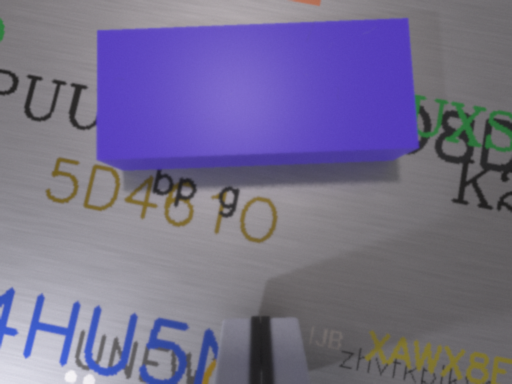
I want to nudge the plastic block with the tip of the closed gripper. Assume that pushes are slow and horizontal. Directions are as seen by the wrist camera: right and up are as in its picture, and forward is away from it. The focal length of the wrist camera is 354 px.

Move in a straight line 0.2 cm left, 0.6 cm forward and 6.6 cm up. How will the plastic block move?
It slides along with almost no turn.

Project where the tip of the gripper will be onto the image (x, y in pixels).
[254, 116]

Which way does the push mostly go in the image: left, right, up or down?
up

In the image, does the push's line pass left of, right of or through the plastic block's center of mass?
Through it
